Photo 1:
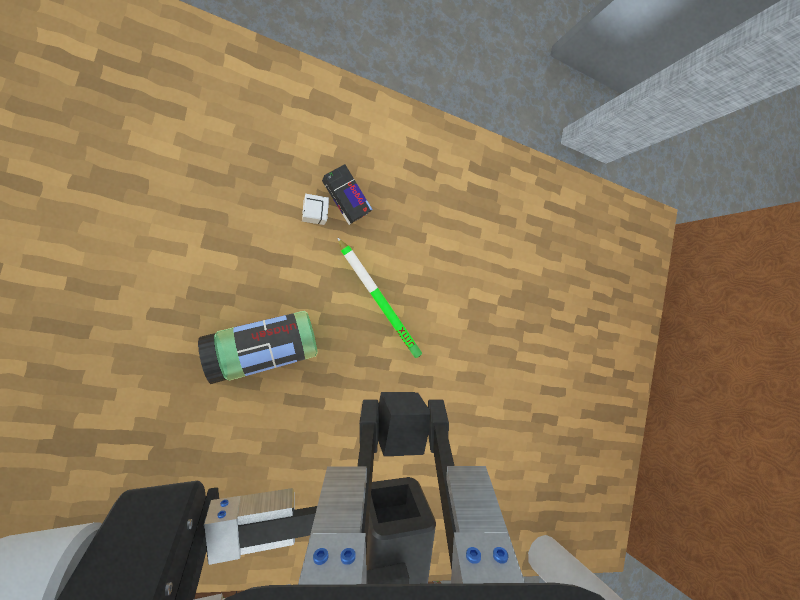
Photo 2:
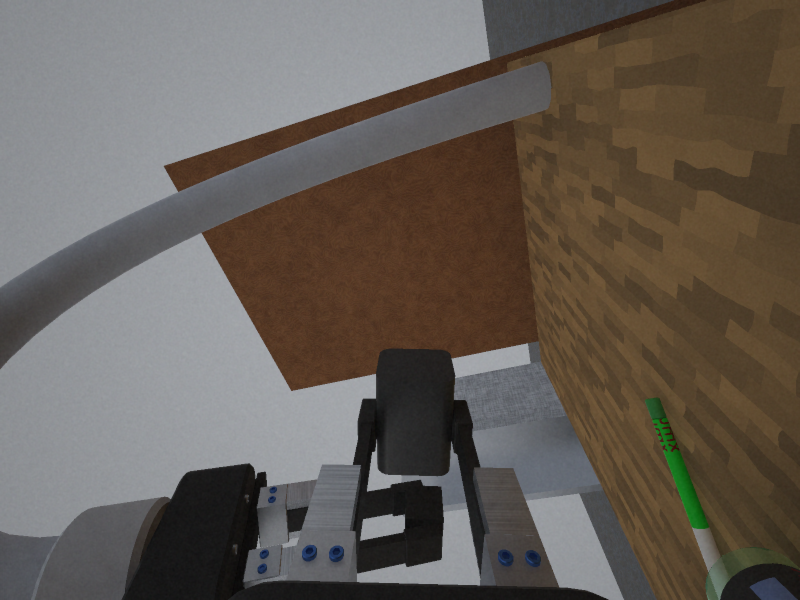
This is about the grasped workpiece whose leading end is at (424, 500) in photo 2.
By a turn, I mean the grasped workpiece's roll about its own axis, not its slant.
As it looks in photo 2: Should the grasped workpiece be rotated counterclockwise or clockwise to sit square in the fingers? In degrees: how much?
Counterclockwise, 16°

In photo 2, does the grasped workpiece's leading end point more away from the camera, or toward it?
Toward

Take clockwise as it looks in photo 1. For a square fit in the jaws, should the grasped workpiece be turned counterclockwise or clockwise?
Clockwise
